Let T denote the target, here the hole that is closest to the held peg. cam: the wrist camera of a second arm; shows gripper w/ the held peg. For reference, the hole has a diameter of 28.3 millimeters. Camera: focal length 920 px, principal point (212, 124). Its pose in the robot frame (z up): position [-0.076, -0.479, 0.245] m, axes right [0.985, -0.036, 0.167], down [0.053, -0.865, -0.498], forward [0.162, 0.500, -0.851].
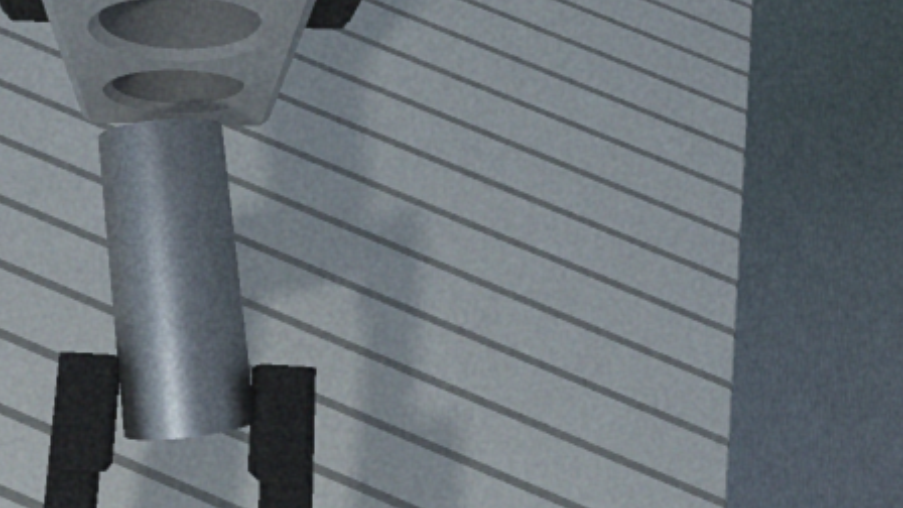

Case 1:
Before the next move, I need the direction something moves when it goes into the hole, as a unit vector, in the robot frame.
[0.00, 0.96, 0.27]
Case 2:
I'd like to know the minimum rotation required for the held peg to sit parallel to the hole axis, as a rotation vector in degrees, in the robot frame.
[-3, 2, -7]
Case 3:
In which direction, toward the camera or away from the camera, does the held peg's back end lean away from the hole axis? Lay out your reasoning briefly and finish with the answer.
If it were straight, the held peg would be seen about 76° from end-on
It's seen about 79° from end-on
Its back end leans 79 - 76 = 3° away from the camera, so its tip points toward the camera
=> Away
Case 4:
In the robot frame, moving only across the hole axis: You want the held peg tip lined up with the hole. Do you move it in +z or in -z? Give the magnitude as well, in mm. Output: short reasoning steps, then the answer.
Move right ≈ 3.6 mm, along [0.99, -0.03, 0.11]
Move away from the camera ≈ -6.1 mm, along [0.12, 0.26, -0.96]
z: 3.6 × 0.11 + -6.1 × -0.96 = 6.3 mm
=> +z, 6.3 mm
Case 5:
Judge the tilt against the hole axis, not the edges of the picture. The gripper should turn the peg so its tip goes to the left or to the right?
So the tip goes to the right.
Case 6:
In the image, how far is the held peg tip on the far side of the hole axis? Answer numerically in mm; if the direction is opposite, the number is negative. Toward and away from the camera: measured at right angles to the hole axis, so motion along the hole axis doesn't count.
6.1
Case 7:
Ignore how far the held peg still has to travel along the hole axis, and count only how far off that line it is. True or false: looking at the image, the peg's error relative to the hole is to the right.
False
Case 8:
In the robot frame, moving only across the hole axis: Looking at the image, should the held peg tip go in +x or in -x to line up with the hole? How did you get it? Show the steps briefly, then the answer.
Move right ≈ 3.6 mm, along [0.99, -0.03, 0.11]
Move away from the camera ≈ -6.1 mm, along [0.12, 0.26, -0.96]
x: 3.6 × 0.99 + -6.1 × 0.12 = 2.8 mm
=> +x
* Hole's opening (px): (178, 93)
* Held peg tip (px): (160, 131)
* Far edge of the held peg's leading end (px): (160, 142)
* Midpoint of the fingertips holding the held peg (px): (187, 360)
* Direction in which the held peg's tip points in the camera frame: [-0.11, -0.98, 0.19]
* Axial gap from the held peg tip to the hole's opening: 7.1 mm
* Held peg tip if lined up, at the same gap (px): (177, 125)
